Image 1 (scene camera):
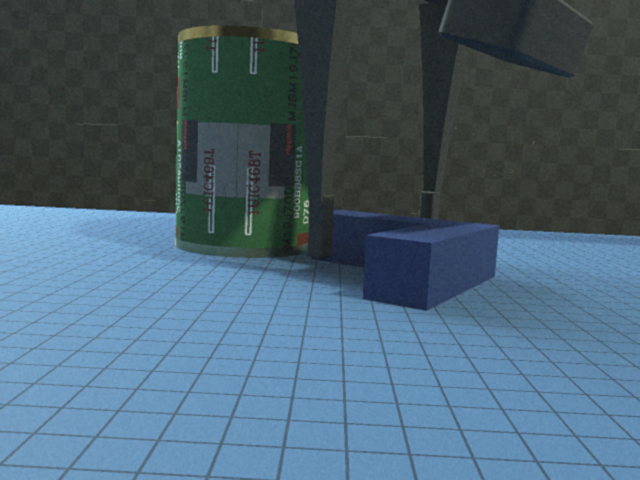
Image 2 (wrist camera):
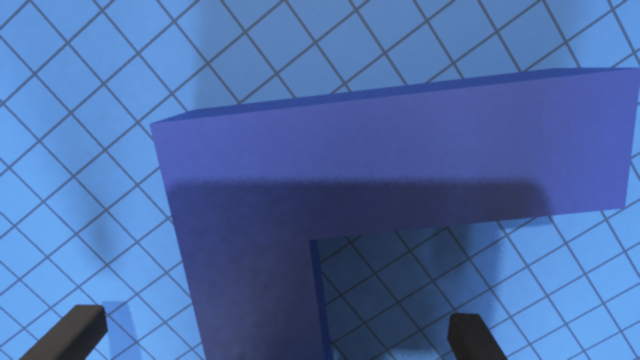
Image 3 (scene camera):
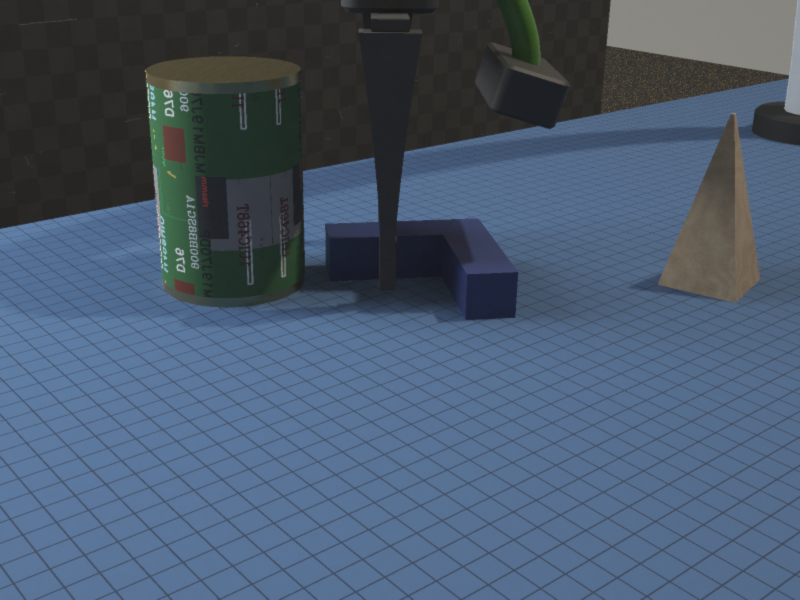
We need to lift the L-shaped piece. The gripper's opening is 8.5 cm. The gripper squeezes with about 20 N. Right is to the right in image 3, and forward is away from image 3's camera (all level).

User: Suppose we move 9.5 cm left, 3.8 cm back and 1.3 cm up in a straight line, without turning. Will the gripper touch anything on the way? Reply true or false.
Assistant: true
